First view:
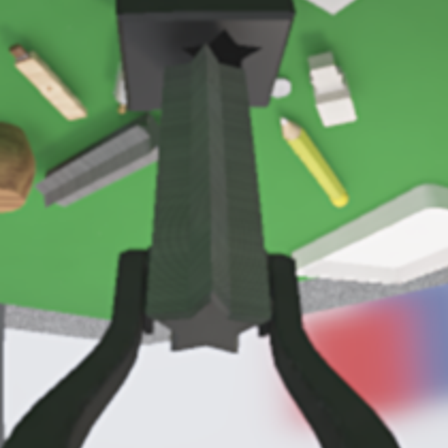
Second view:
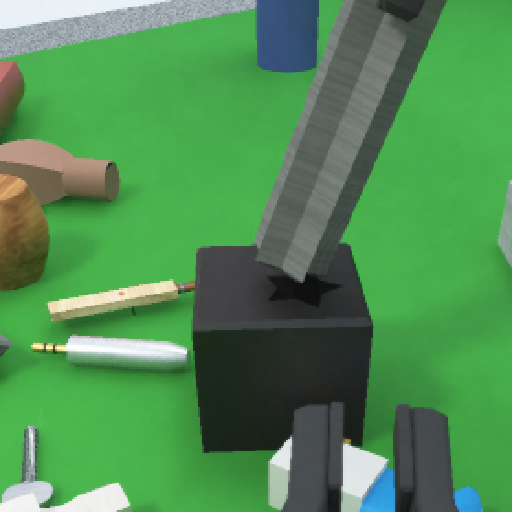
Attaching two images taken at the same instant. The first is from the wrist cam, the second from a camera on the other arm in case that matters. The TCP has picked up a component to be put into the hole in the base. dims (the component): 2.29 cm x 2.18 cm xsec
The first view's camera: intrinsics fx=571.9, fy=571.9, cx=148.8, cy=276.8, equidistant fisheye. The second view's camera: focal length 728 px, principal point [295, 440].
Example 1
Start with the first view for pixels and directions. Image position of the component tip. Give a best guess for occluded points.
[204, 77]

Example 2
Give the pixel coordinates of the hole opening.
[221, 55]

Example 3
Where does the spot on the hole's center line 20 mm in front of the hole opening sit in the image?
[228, 114]

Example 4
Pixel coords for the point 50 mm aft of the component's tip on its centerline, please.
[206, 198]

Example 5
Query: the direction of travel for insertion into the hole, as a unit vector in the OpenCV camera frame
[-0.04, -0.96, 0.27]

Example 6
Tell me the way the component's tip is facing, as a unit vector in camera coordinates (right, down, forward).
[0.06, -0.80, 0.60]

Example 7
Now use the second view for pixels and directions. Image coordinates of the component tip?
[285, 265]

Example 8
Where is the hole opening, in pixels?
[301, 287]

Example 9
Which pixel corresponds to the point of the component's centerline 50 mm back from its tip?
[358, 84]

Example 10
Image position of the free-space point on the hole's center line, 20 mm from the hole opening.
[302, 219]

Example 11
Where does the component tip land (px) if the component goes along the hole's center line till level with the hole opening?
[285, 279]

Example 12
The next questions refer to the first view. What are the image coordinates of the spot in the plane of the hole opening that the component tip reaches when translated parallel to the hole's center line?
[202, 65]

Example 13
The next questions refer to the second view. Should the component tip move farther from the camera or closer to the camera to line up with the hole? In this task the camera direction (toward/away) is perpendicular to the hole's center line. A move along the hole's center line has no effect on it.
closer

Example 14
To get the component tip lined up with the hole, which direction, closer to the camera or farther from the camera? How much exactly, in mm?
closer, 4.7 mm

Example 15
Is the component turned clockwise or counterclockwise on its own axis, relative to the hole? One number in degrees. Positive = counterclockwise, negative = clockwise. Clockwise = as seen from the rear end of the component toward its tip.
0

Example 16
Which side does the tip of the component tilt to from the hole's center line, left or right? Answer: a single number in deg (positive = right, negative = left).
-21

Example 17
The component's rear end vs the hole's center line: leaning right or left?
right

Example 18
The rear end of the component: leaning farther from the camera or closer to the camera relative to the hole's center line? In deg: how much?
farther, 7 deg

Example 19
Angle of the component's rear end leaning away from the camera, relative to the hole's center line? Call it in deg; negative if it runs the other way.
7
